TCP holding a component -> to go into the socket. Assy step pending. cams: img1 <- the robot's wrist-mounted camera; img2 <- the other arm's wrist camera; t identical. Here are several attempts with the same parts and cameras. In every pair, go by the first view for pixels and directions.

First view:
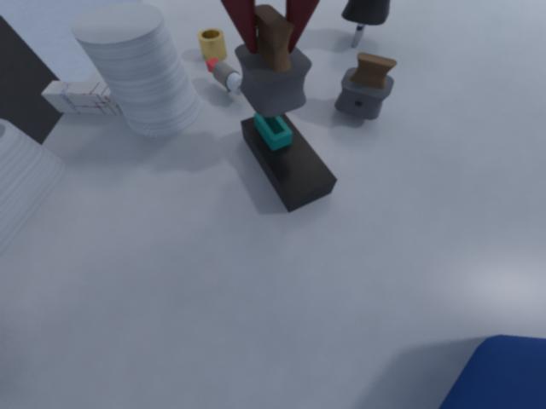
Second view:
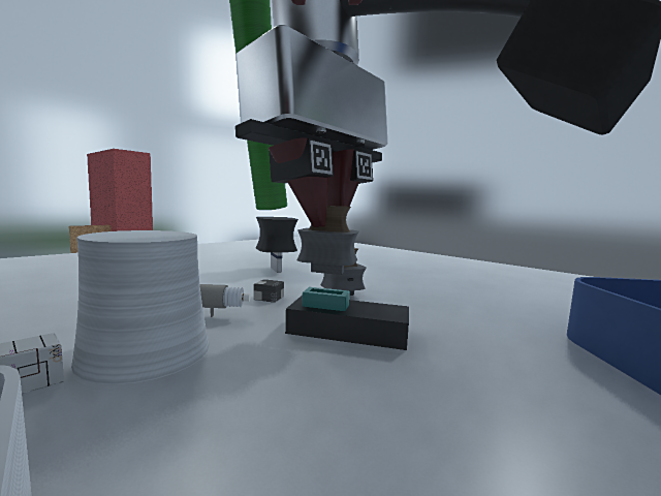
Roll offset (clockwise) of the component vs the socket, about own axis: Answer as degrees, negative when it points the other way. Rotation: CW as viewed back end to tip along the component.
0
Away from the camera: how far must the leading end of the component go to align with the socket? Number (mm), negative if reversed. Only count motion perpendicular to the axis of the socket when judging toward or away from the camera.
0.0
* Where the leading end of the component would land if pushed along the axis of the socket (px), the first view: (272, 122)
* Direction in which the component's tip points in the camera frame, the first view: [0.00, 0.47, 0.88]
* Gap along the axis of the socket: 11.5 mm

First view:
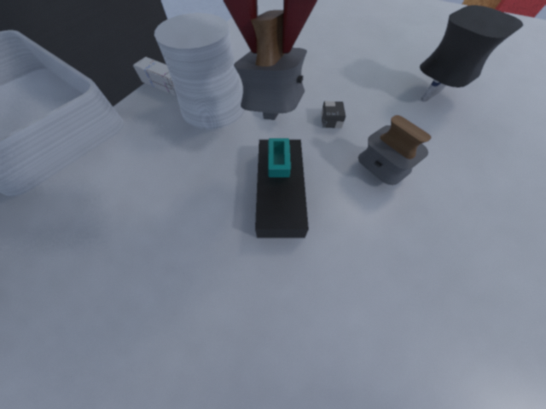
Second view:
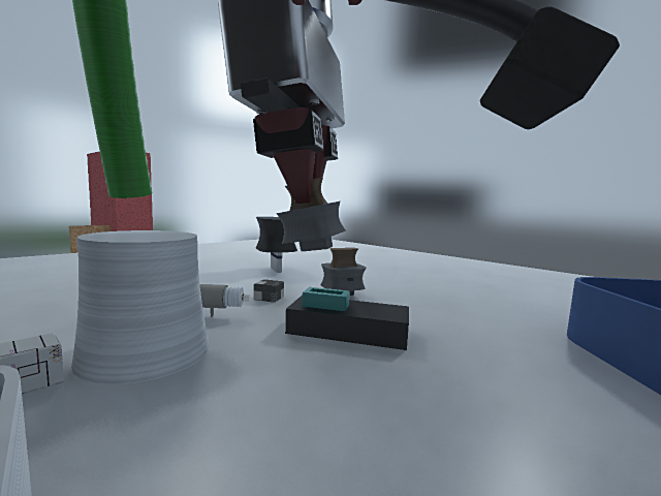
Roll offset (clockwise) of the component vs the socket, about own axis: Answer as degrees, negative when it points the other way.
17
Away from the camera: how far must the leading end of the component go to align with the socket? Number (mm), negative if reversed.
-5.9
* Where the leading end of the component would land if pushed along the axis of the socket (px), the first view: (274, 145)
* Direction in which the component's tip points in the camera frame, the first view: [0.05, 0.65, 0.76]
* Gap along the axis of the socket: 25.2 mm

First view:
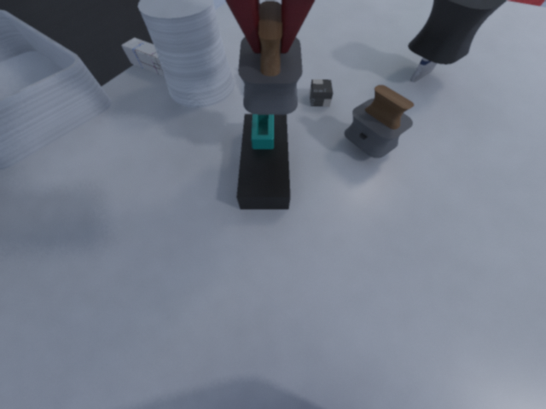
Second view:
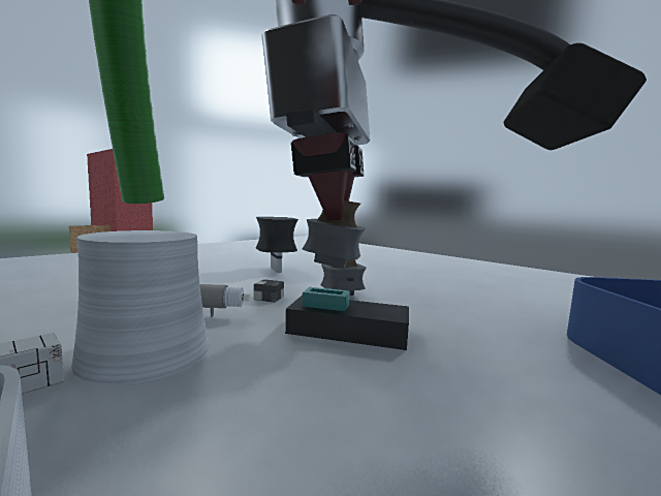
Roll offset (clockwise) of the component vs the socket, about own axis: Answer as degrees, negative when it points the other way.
0
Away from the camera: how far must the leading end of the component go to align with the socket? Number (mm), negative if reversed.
0.5
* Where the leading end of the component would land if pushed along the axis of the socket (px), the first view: (270, 124)
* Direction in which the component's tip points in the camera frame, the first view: [-0.01, 0.36, 0.93]
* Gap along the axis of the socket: 15.5 mm
